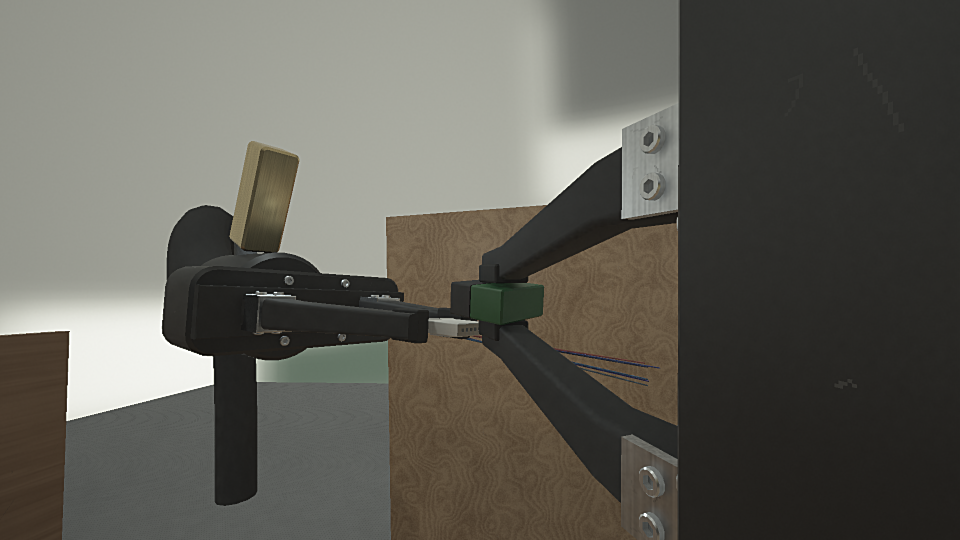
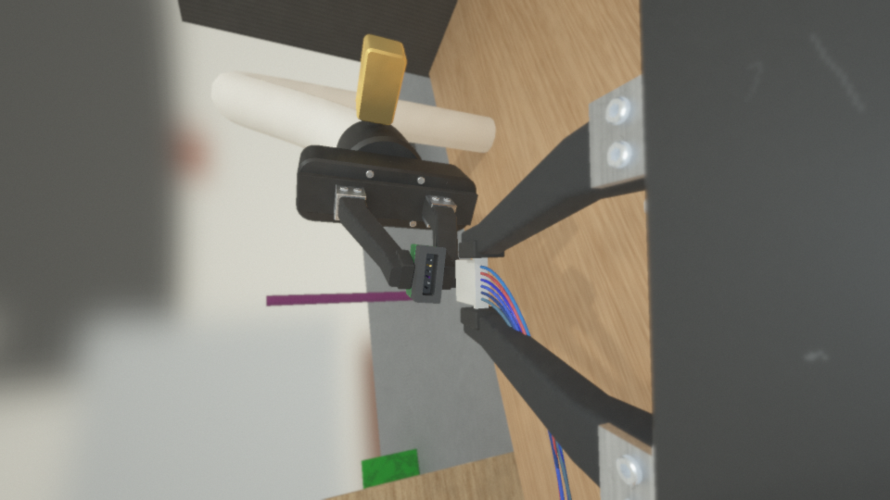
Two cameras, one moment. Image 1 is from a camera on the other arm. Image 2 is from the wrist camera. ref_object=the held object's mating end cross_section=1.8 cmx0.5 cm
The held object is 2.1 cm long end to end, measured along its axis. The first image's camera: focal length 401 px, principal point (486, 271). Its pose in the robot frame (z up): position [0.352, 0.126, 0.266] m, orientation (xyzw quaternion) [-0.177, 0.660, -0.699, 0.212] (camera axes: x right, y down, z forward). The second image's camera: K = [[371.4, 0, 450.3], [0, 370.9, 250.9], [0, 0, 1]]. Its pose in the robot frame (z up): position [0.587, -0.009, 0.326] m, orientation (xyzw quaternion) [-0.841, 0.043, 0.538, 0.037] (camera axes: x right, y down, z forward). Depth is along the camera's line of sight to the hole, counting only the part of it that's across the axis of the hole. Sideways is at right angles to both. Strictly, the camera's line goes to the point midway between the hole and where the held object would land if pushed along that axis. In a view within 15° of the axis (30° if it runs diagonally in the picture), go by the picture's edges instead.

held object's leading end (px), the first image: (473, 329)
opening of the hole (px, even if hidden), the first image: (474, 295)
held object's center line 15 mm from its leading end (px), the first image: (445, 326)
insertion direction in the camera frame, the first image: [0.75, 0.09, -0.66]
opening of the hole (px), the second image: (430, 274)
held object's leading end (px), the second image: (460, 280)
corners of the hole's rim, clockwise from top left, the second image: (426, 253), (438, 254), (434, 296), (422, 295)
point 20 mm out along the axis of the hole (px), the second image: (441, 280)
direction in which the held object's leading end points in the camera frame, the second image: [-0.36, 0.02, 0.93]
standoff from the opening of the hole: 0.1 cm
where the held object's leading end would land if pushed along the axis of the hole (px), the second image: (460, 279)
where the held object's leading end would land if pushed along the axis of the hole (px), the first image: (474, 329)

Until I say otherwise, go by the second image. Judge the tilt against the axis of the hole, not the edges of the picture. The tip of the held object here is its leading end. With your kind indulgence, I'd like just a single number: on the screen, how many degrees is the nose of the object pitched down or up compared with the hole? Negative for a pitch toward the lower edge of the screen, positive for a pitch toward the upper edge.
-5°

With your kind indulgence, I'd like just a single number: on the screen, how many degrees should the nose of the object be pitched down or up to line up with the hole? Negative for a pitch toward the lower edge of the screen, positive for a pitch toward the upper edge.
+5°

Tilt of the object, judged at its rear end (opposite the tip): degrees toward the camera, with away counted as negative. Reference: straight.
-3°

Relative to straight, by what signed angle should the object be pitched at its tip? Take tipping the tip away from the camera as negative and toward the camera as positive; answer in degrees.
-3°

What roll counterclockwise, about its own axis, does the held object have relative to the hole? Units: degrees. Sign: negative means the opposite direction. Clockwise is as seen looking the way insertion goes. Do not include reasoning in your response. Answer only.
+7

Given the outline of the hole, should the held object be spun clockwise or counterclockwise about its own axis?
clockwise

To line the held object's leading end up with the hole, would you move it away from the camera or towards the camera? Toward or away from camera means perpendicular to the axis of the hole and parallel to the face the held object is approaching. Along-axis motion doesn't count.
towards

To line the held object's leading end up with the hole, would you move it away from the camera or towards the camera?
towards

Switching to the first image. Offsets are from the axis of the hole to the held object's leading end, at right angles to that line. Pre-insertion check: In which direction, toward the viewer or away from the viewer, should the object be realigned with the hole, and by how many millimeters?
Toward the viewer, 5 mm

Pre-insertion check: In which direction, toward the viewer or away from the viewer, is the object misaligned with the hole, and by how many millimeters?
Away from the viewer, 5 mm
